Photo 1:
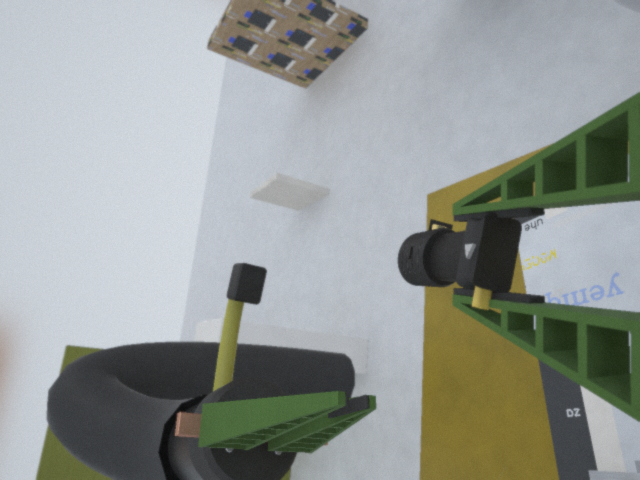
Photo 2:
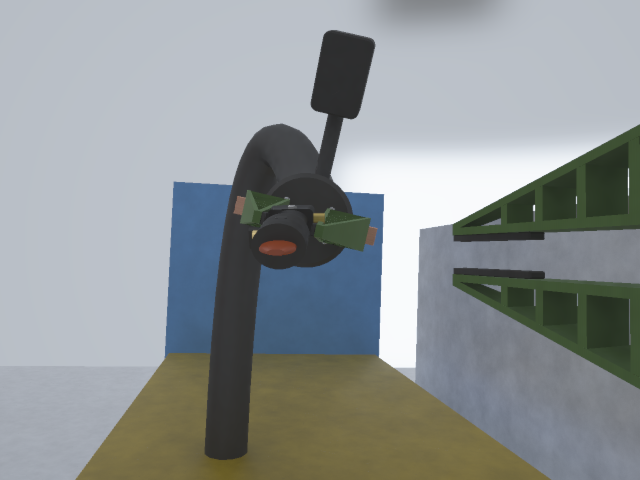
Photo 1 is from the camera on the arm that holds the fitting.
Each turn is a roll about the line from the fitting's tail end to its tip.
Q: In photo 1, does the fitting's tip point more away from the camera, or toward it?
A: away
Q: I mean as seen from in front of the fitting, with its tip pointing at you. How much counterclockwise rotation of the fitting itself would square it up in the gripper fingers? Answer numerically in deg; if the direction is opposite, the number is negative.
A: -13
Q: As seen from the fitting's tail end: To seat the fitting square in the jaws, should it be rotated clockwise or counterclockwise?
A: counterclockwise
